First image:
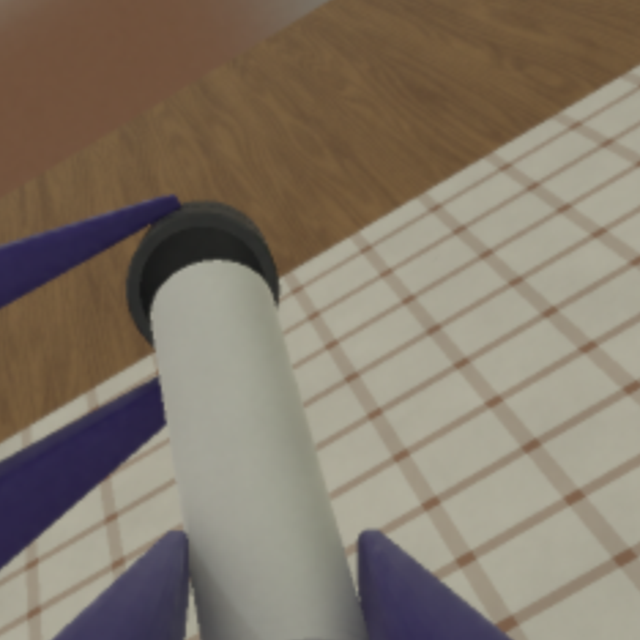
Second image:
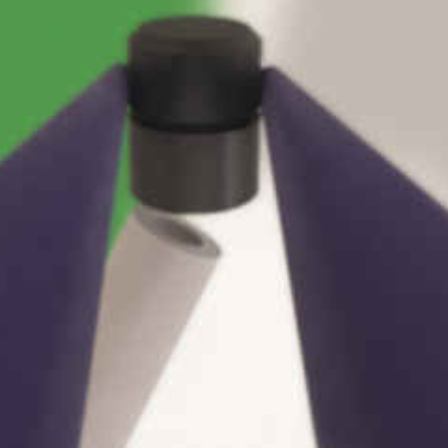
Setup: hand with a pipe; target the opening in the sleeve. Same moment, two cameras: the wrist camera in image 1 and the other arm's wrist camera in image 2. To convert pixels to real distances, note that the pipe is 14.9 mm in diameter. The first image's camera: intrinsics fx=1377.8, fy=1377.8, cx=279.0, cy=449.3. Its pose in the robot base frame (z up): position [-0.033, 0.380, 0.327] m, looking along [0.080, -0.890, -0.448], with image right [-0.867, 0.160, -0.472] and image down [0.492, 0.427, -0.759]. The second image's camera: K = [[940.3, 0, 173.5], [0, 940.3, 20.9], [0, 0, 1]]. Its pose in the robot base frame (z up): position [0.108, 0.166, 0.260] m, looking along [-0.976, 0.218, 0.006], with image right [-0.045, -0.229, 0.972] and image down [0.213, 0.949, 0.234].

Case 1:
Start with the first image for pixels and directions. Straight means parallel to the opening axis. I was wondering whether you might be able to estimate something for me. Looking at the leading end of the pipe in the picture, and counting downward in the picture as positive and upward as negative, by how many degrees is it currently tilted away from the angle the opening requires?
-25°

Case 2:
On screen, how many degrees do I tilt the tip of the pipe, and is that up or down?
25°, down

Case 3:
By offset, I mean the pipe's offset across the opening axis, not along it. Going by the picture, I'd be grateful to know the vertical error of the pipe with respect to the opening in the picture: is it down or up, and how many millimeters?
Down, 2.0 mm

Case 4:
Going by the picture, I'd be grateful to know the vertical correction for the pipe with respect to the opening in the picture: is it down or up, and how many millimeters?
Up, 2.0 mm

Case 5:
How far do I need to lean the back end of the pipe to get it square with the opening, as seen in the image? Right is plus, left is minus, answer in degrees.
-7°
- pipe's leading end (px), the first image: [213, 314]
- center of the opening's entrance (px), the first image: [202, 290]
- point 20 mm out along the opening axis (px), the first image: [201, 313]
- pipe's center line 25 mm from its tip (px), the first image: [241, 444]
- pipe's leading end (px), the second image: [178, 231]
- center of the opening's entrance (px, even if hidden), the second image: [194, 189]
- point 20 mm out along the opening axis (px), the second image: [194, 314]
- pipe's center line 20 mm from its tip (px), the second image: [120, 347]
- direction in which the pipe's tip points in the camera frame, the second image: [0.43, -0.90, -0.10]
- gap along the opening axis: 6.5 mm
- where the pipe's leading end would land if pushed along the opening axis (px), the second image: [178, 189]
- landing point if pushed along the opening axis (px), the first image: [213, 306]
